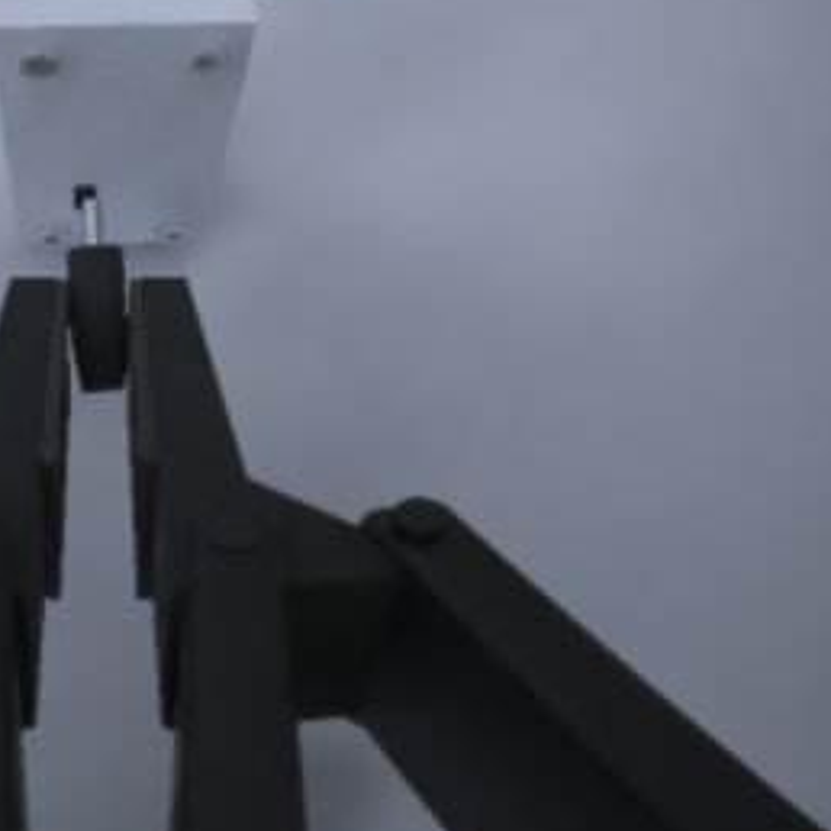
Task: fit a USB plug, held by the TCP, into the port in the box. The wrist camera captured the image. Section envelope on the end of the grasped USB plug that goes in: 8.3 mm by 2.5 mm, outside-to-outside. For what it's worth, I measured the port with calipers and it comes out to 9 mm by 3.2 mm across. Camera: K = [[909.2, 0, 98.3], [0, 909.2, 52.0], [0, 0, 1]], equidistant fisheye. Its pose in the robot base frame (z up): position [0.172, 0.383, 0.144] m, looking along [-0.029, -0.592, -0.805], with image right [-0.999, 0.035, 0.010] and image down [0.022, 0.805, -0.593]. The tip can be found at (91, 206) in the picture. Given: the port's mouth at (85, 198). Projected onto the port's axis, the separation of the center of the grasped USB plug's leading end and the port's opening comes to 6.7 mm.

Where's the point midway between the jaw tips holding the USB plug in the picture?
(98, 343)

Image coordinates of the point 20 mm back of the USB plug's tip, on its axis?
(100, 352)

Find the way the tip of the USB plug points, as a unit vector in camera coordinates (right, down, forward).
[-0.06, -0.90, 0.44]

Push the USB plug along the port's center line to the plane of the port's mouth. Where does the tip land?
(90, 164)

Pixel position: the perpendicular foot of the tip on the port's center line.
(86, 238)

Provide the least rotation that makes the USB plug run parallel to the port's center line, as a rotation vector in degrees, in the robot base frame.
[10, 0, -2]

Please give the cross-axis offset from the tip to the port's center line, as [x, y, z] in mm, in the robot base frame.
[0.7, 0.0, -10.4]

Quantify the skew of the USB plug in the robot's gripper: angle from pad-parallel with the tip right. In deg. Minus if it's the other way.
-3

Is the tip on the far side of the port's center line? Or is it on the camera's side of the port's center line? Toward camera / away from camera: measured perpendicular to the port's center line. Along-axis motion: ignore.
camera's side

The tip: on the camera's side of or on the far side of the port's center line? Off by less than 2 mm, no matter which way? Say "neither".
camera's side

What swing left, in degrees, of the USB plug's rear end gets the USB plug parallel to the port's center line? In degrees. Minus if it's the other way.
1

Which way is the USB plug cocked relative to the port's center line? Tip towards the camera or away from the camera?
towards

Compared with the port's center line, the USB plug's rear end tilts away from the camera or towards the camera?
away

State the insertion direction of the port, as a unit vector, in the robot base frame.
[0.00, -1.00, 0.00]
